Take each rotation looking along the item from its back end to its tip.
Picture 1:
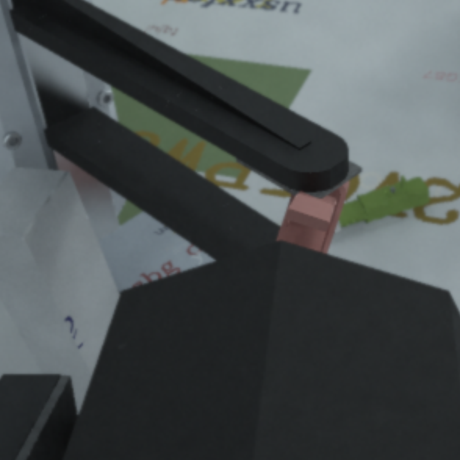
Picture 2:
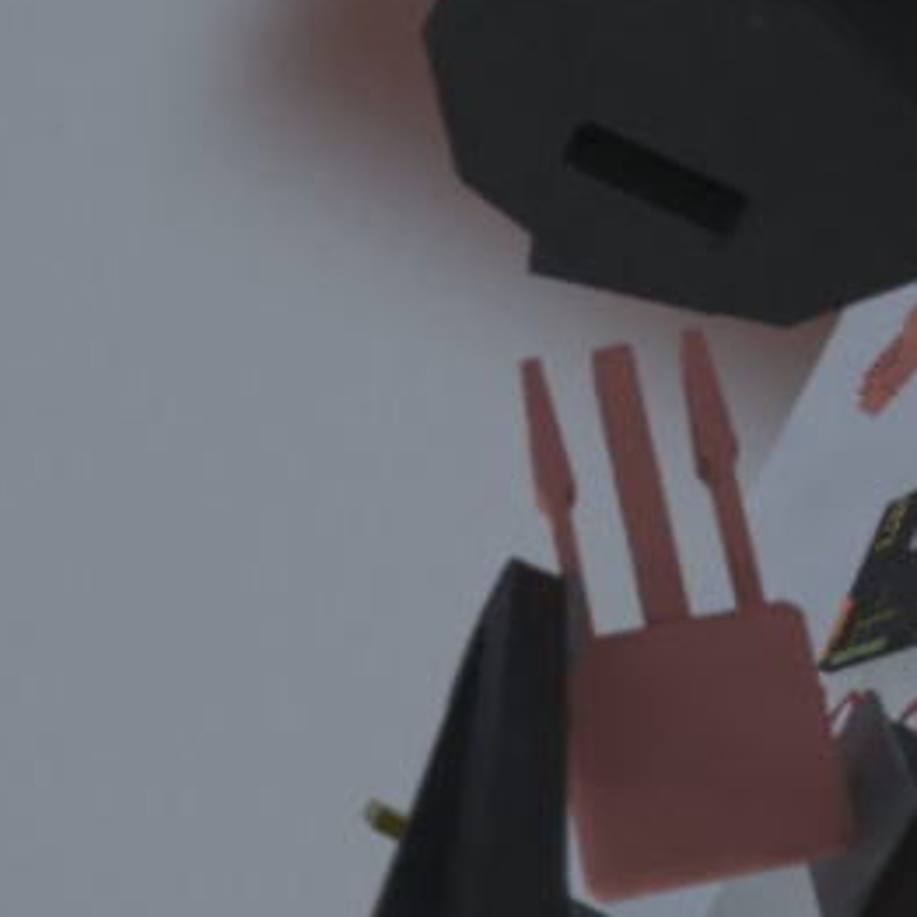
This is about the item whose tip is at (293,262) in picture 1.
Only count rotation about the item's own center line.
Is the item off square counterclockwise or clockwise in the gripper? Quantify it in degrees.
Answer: 18 degrees counterclockwise

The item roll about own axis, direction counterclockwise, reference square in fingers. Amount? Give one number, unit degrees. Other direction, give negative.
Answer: 18
